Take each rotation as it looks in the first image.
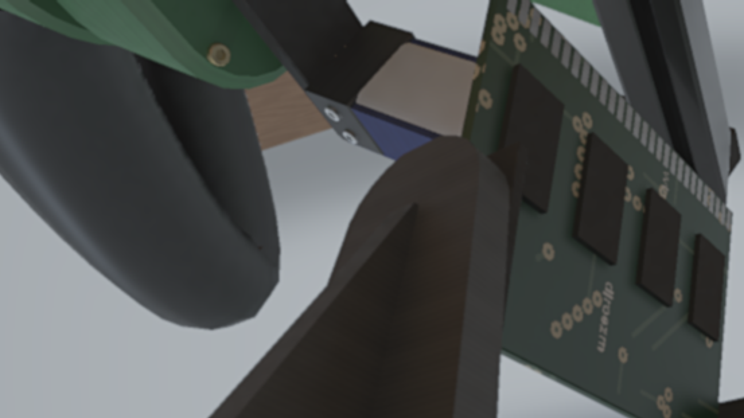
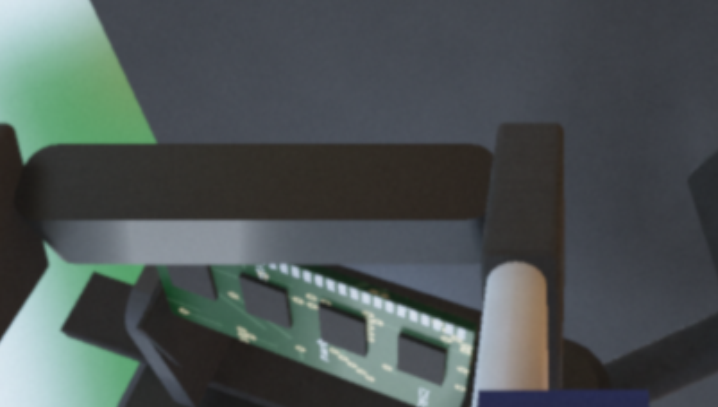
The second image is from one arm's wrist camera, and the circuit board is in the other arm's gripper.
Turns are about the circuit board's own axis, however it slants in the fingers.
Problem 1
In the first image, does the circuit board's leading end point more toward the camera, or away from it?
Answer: away
